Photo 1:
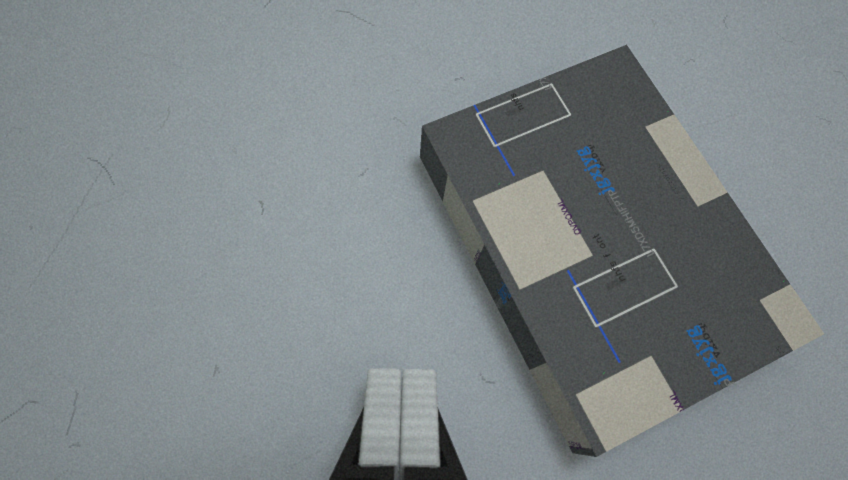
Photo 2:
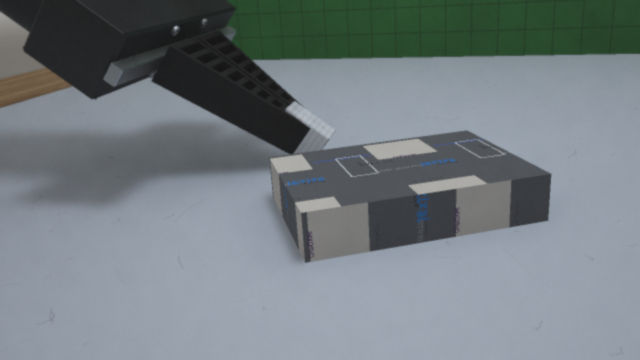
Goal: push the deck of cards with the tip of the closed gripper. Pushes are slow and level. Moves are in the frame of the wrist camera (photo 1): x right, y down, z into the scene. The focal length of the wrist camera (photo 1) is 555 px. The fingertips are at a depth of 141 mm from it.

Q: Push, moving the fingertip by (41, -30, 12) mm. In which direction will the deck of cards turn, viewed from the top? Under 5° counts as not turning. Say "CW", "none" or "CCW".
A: none

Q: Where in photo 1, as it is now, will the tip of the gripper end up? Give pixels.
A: (552, 275)

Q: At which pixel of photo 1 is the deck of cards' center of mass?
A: (601, 236)

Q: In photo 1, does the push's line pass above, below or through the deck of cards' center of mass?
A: Through it

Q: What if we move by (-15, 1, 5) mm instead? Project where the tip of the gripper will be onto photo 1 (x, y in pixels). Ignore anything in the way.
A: (343, 393)

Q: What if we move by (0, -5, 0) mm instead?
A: (401, 374)
